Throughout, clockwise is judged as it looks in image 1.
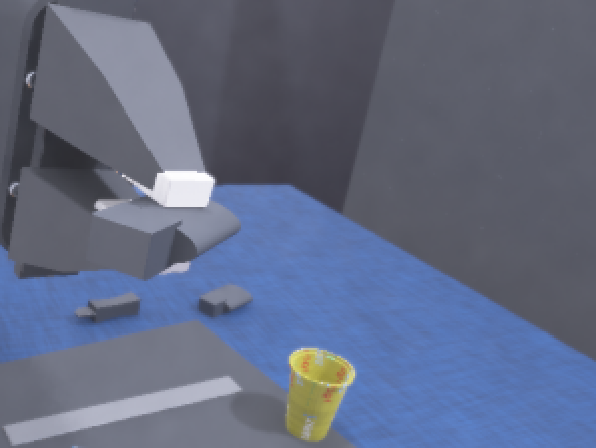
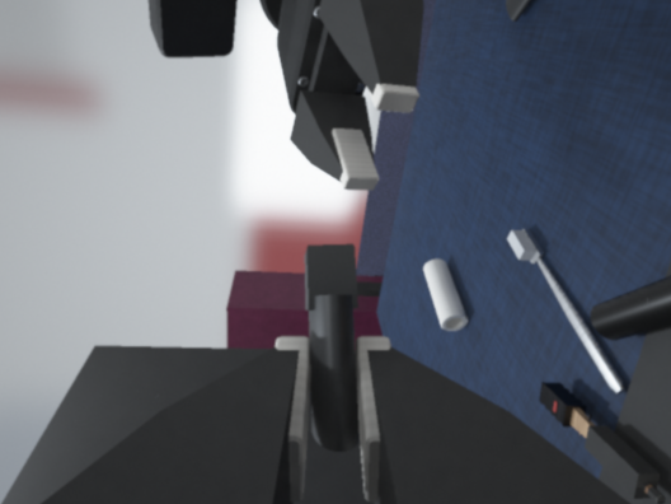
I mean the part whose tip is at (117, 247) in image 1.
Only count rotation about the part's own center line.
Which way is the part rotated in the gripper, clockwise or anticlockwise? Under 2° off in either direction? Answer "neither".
anticlockwise
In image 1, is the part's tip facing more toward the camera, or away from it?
toward
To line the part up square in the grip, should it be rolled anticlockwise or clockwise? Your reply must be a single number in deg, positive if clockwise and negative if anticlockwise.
5
